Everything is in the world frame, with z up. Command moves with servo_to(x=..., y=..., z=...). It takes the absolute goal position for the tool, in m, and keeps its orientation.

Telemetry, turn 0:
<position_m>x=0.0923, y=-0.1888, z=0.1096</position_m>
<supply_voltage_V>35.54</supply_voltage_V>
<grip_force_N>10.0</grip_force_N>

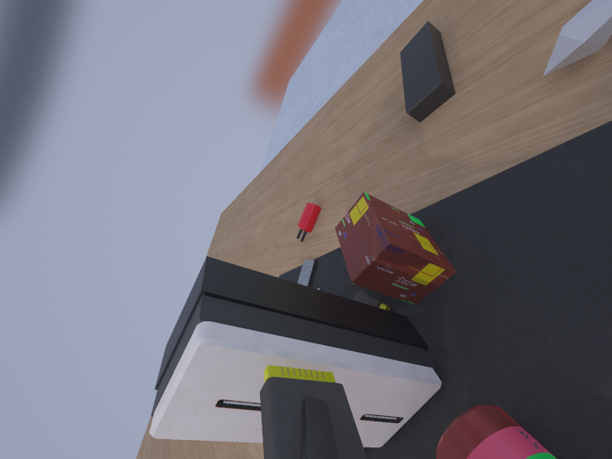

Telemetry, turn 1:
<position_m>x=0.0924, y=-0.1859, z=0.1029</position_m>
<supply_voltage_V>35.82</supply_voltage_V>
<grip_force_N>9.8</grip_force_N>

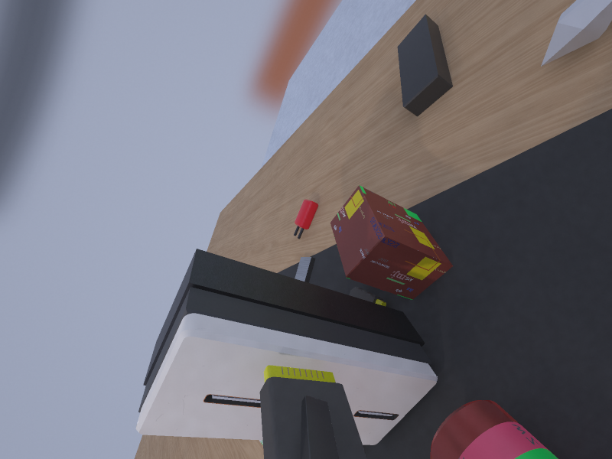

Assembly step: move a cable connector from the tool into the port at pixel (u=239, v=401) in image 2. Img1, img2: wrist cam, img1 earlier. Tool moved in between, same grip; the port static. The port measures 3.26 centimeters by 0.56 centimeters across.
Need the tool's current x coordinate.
0.0924 m
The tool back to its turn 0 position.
servo_to(x=0.0923, y=-0.1888, z=0.1096)
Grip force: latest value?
9.8 N
